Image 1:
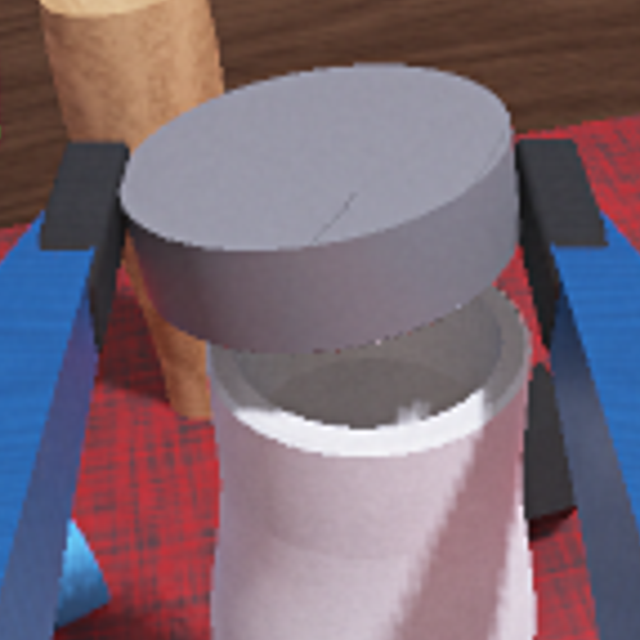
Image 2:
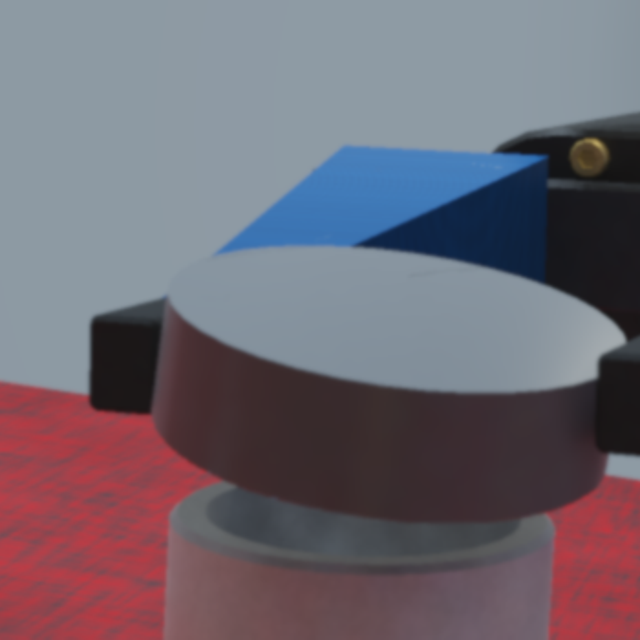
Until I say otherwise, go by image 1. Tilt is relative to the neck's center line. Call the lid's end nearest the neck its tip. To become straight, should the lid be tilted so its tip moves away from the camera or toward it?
It should be tilted so its tip moves away from the camera.
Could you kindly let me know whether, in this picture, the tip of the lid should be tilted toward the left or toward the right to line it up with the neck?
The tip should be tilted toward the left.
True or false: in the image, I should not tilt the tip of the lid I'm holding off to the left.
False
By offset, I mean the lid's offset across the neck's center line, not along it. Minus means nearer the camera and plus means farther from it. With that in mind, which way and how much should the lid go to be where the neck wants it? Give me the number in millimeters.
-5 mm
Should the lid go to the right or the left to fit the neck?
It should go to the right.
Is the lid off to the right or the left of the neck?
It's off to the left.
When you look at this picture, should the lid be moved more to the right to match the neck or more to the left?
right
